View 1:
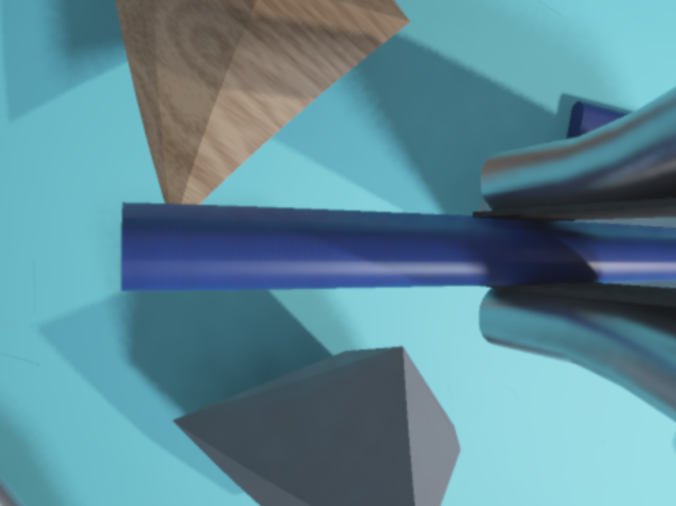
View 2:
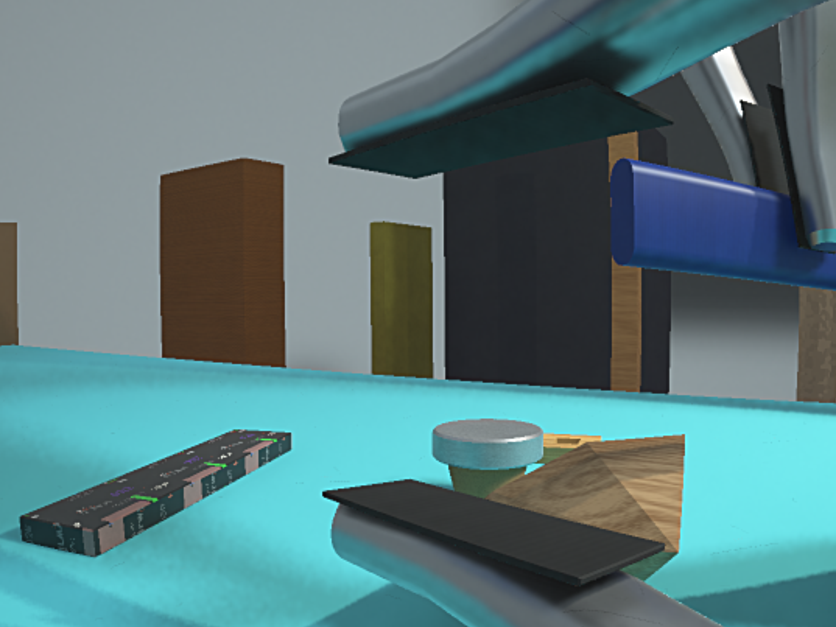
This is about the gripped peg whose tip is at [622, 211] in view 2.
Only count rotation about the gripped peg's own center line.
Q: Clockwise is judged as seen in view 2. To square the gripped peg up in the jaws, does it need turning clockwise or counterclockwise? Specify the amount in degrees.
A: 9° counterclockwise
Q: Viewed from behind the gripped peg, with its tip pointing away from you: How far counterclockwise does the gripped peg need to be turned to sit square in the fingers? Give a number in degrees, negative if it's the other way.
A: -9
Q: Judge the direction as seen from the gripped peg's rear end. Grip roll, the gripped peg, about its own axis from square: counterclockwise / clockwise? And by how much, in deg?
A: 9° counterclockwise
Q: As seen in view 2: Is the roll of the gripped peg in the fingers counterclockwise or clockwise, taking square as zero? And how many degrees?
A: 9° clockwise
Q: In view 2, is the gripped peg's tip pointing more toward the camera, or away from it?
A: toward
